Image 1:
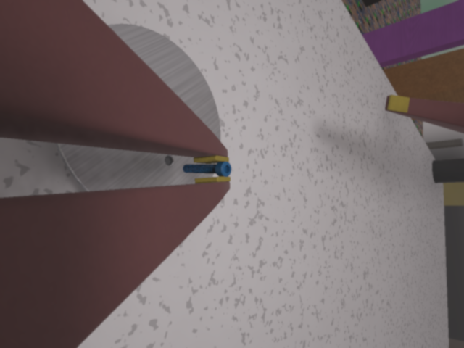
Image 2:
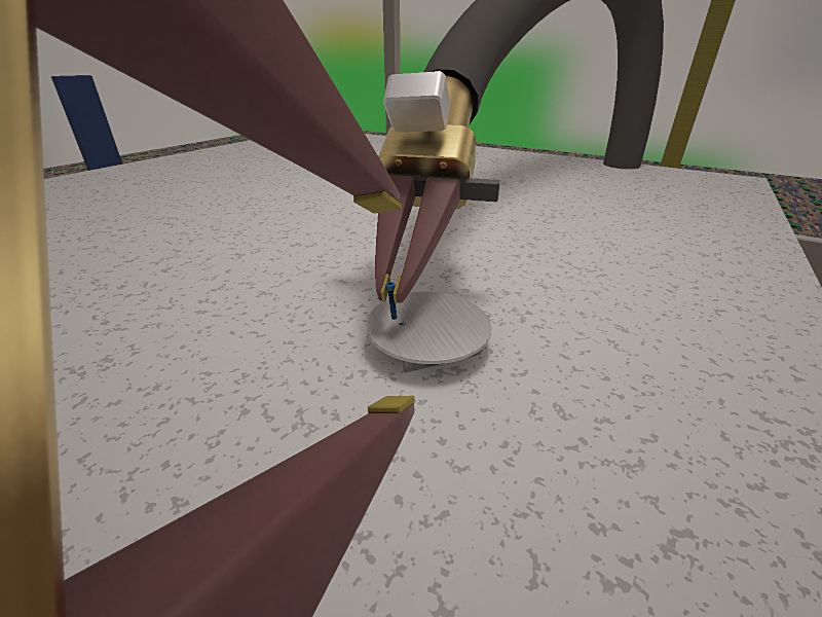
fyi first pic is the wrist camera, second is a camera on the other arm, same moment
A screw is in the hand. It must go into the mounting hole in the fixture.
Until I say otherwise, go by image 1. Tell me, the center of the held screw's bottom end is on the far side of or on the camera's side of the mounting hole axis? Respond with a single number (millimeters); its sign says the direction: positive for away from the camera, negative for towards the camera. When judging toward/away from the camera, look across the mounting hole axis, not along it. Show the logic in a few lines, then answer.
Image 1: tip at [185, 168], mounting hole at [169, 160]
Image 2: tip at [394, 318], mounting hole at [402, 323]
Let g be the gap along the axis, d the offset away from image 1's camera, and s the offset downward in image 1
s ≈ 4.7 mm
In image 1 it looks 6.6 mm out along the axis: 0.61 g + 0.79 d - 0.02 s = 6.6
In image 2 it looks 3.6 mm out along the axis: 0.83 g - 0.55 d + 0.08 s = 3.6
Solving: g = 6.3 mm, d = 3.6 mm
Final answer: 3.6
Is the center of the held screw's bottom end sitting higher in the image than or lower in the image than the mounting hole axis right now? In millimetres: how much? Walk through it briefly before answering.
Tip at [185, 168], mounting hole at [169, 160]
Gap along the axis ≈ 6.3 mm
Pushed straight in, it lands at [177, 169]
Its miss has a component of 10.2 px down in the image
Scale that way ≈ 2.17 px/mm
Offset = 10.2 / 2.17 = 4.7 mm
Final answer: 4.7 mm lower
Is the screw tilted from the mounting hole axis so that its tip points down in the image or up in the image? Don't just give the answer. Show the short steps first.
Tip at [185, 168]
20 mm back along its center line: [217, 169]
If it were straight, that would be at [217, 164]
The difference has a component of 4.3 px down in the image
At about 2.43 px/mm, that's 4.3 / 2.43 = 1.8 mm
Its tail end leans asin(1.8 / 20) = 5° that way, so its tip points up in the image
Final answer: up
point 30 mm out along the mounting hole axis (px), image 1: [216, 153]
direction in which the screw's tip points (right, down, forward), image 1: [-0.75, -0.02, 0.67]
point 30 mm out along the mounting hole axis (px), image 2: [401, 284]
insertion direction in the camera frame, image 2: [0.00, 0.85, 0.52]
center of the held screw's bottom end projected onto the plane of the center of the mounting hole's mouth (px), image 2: [394, 326]
